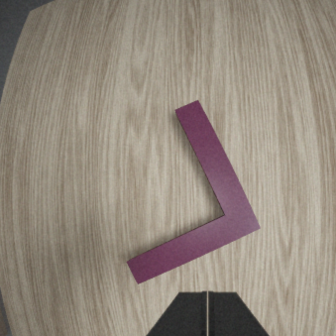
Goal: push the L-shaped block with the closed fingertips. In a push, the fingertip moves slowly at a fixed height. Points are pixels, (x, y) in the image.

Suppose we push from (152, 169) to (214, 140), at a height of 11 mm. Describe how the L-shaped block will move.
It slides, and turns clockwise by about 20° (seen from above).

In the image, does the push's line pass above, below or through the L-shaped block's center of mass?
Above it

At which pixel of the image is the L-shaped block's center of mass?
(201, 203)
